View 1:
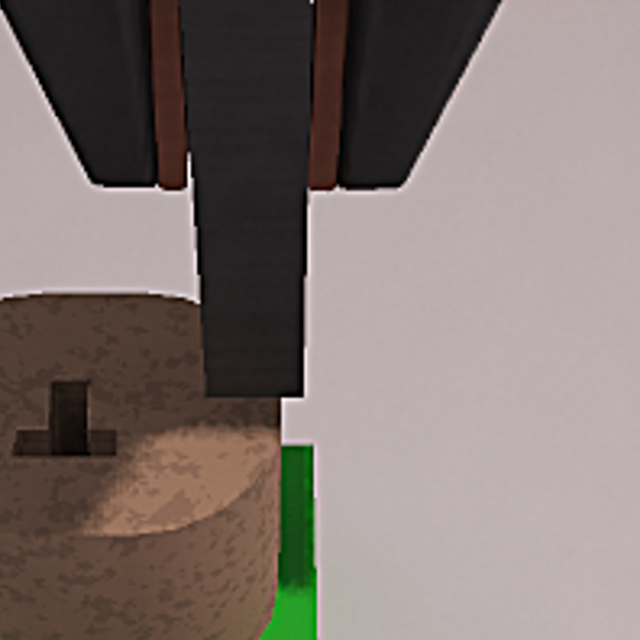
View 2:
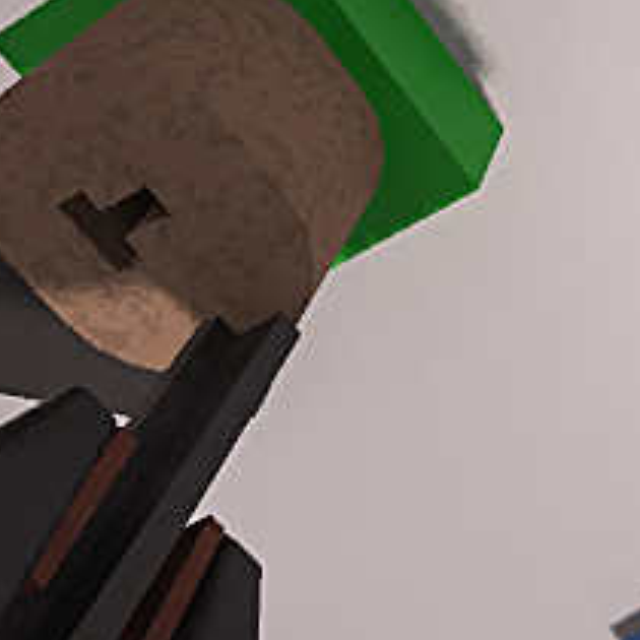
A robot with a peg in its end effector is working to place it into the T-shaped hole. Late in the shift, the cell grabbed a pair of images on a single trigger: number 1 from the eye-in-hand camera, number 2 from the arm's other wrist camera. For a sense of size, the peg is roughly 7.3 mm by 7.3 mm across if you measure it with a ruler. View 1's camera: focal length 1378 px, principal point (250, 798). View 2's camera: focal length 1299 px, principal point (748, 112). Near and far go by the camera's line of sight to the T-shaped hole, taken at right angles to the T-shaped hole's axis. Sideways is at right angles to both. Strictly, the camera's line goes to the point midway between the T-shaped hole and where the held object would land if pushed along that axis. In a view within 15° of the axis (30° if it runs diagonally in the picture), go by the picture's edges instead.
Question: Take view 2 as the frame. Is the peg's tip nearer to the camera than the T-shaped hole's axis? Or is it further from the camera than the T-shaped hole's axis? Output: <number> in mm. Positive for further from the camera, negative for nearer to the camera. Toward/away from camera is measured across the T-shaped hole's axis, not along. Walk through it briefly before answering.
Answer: View 2: tip at (258, 340), T-shaped hole at (122, 220)
View 1: tip at (254, 360), T-shaped hole at (67, 417)
Let g be the gap along the axis, d the offset away from view 2's camera, and s the offset to the right in view 2
s ≈ 14.6 mm
In view 2 it looks 1.3 mm out along the axis: 0.63 g + 0.77 d - 0.08 s = 1.3
In view 1 it looks 2.1 mm out along the axis: 0.69 g - 0.72 d + 0.12 s = 2.1
Solving: g = 2.1 mm, d = 1.5 mm
Answer: 1.5
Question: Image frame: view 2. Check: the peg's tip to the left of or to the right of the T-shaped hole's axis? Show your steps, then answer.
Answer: Tip at (258, 340), T-shaped hole at (122, 220)
Gap along the axis ≈ 2.1 mm
Pushed straight in, it lands at (267, 326)
Its miss has a component of 180.1 px to the right
Scale that way ≈ 12.3 px/mm
Offset = 180.1 / 12.3 = 14.6 mm
Answer: Right
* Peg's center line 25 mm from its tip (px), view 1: (248, 53)
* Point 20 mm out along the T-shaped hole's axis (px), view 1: (29, 193)
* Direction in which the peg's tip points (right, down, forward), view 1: [0.02, 0.45, 0.89]
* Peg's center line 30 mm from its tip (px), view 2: (81, 611)
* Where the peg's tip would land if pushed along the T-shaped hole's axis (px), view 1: (254, 380)
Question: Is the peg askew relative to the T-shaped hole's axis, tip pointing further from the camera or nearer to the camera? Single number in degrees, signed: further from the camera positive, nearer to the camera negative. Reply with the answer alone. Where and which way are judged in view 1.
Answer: 1
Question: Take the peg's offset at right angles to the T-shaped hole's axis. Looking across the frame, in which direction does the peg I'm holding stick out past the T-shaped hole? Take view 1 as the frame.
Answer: To the right.
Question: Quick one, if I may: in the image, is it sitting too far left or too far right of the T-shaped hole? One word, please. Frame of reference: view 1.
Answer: right
